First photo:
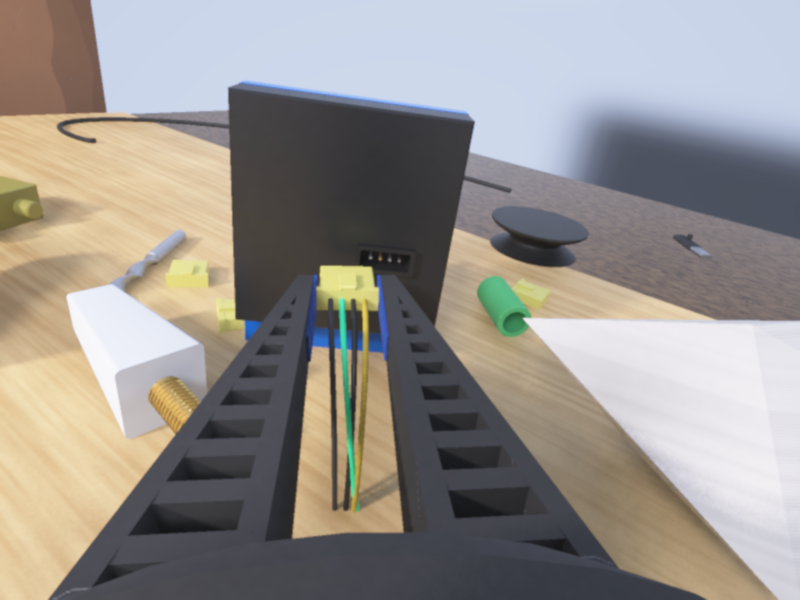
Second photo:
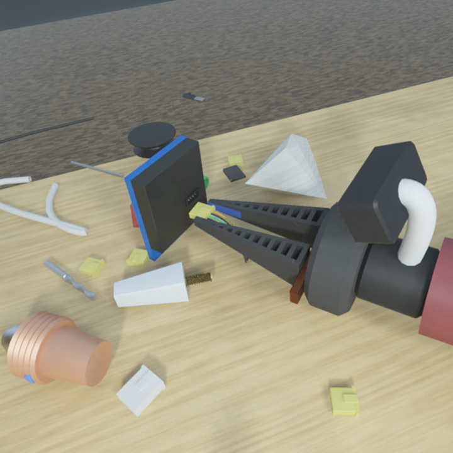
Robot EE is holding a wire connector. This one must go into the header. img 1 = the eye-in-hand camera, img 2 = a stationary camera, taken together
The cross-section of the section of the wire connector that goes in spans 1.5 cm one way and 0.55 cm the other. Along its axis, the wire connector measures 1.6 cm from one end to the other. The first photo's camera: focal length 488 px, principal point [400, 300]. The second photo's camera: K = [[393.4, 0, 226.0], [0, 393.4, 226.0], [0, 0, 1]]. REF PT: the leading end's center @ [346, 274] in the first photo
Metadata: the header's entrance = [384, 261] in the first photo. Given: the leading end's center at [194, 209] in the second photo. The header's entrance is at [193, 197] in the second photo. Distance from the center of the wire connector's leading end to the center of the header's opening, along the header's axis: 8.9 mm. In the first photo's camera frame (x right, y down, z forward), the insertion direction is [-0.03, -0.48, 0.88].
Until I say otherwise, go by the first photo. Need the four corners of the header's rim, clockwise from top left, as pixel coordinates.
[360, 249], [411, 255], [408, 273], [358, 267]

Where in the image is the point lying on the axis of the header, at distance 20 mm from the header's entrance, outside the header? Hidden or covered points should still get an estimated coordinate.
[385, 291]

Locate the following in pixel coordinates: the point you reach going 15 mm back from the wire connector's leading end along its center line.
[347, 299]

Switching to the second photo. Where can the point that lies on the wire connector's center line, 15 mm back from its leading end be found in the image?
[209, 214]

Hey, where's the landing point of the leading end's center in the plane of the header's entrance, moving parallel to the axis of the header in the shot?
[185, 206]

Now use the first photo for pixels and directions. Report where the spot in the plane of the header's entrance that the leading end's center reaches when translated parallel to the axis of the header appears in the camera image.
[348, 261]

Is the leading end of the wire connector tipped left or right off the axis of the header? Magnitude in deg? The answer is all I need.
left, 5 degrees

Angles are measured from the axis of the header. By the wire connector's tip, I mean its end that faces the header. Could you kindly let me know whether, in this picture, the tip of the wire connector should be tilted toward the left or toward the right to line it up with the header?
The tip should be tilted toward the right.

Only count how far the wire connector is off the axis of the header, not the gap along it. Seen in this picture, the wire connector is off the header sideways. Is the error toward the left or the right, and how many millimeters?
Toward the left, 11.4 mm

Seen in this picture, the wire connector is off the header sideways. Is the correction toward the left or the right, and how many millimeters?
Toward the right, 11.4 mm

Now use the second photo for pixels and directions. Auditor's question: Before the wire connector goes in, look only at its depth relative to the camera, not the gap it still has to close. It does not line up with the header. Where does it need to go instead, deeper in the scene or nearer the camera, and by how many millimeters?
Deeper in the scene, 6.5 mm
